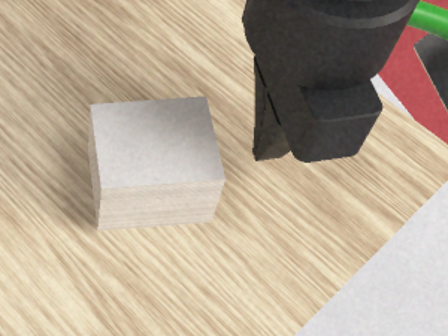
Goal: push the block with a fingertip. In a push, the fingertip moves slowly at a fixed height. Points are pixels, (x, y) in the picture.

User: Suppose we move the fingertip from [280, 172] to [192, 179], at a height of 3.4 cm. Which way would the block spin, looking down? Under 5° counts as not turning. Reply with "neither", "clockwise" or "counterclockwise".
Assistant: clockwise
